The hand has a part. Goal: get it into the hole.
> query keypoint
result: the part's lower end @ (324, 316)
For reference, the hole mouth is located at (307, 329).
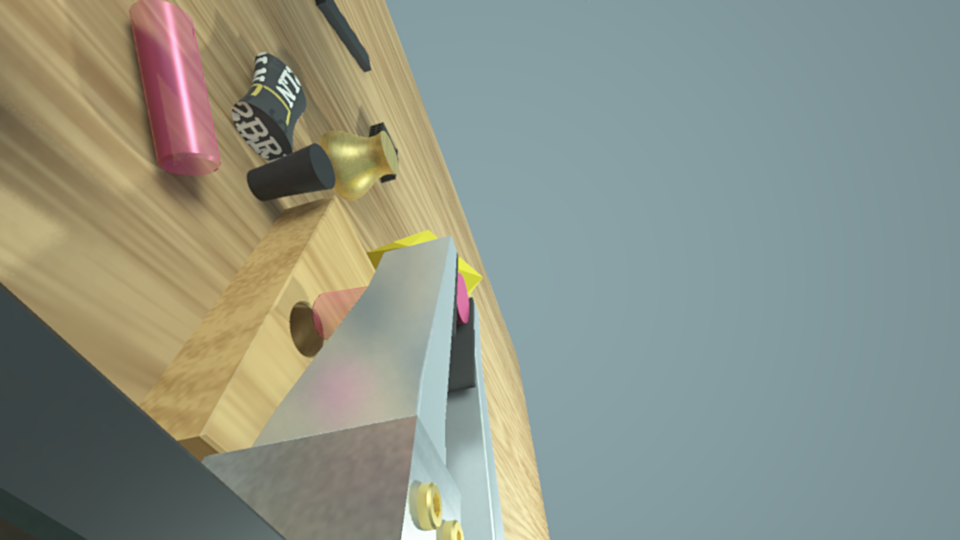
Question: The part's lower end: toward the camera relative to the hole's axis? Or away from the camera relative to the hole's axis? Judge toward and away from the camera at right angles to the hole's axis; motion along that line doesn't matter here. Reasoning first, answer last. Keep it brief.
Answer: Tip at (324, 316), hole at (307, 329)
Gap along the axis ≈ 4.2 mm
Pushed straight in, it lands at (311, 319)
Its miss has a component of 6.4 px away from the camera
Scale that way ≈ 1.82 px/mm
Offset = 6.4 / 1.82 = 3.5 mm
So: Away

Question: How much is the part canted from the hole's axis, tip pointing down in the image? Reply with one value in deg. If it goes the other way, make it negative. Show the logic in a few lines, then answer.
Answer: Tip at (324, 316)
30 mm back along its center line: (417, 303)
If it were straight, that would be at (417, 294)
The difference has a component of 9.1 px down in the image
At about 3.42 px/mm, that's 9.1 / 3.42 = 2.7 mm
Its rear end leans asin(2.7 / 30) = 5° that way, so its tip points up in the image
So: -5

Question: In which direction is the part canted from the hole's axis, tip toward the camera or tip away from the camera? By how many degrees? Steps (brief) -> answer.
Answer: Tip at (324, 316)
30 mm back along its center line: (417, 303)
If it were straight, that would be at (417, 294)
The difference has a component of 1.7 px toward the camera
At about 0.97 px/mm, that's 1.7 / 0.97 = 1.8 mm
Its rear end leans asin(1.8 / 30) = 3° that way, so its tip points away from the camera
So: Away, 3 degrees
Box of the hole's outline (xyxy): [290, 302, 322, 356]
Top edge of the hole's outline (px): (301, 302)
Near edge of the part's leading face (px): (312, 319)
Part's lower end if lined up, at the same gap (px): (320, 326)
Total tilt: 6 degrees
